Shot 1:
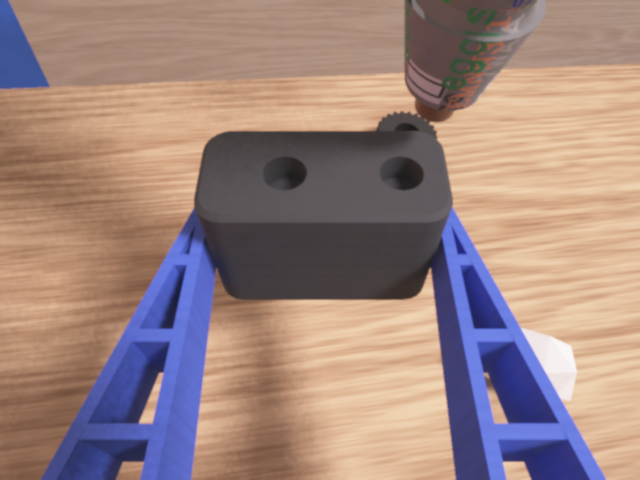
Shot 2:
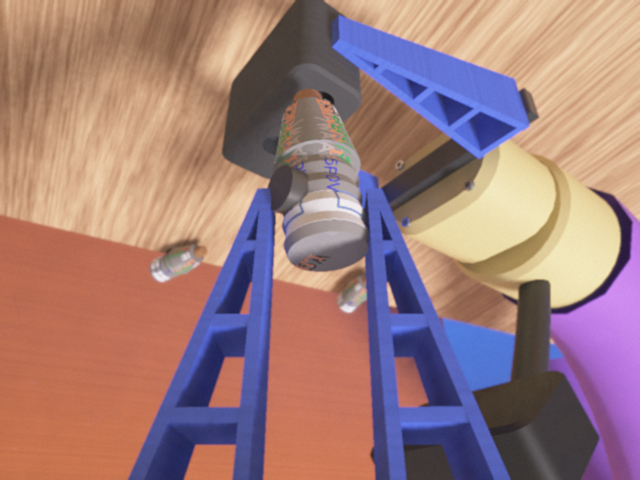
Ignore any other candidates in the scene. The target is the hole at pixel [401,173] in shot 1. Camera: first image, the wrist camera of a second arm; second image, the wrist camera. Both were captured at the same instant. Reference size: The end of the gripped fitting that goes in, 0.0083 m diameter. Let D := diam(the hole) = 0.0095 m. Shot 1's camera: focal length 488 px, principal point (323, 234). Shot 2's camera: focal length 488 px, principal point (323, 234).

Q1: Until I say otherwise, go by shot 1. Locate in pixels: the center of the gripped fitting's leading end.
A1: (433, 107)
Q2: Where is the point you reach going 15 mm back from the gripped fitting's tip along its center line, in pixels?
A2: (454, 48)
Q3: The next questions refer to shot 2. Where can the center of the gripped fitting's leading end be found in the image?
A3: (307, 99)
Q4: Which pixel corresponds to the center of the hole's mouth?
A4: (319, 102)
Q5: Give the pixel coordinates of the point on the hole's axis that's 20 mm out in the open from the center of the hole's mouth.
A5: (319, 150)
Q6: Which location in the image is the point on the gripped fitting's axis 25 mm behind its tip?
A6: (316, 167)
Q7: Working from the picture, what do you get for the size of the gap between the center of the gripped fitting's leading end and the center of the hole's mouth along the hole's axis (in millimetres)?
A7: 9.9 mm
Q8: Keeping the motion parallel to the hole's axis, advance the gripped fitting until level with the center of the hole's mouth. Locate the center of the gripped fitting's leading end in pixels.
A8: (308, 76)
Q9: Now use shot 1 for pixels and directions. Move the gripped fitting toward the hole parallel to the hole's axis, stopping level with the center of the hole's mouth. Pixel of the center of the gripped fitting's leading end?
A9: (425, 142)
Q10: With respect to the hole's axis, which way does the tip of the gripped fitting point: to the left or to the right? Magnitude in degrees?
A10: left, 4°
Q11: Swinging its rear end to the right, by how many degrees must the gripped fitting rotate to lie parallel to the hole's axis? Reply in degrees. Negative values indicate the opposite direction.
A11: -4
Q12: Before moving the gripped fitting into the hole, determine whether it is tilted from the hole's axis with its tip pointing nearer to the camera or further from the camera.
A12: further
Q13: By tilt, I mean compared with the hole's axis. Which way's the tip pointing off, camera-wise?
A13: Away from the camera.
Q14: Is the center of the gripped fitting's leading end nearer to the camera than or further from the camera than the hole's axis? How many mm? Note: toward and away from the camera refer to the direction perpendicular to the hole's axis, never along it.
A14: further, 10.3 mm
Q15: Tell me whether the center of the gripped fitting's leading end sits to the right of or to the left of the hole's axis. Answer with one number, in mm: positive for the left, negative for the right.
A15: -3.5
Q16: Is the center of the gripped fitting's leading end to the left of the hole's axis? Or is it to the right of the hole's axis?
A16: right
